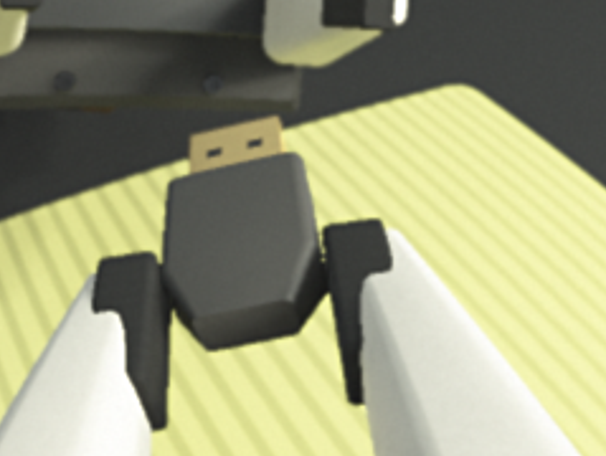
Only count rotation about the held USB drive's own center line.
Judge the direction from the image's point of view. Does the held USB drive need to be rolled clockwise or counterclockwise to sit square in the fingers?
clockwise
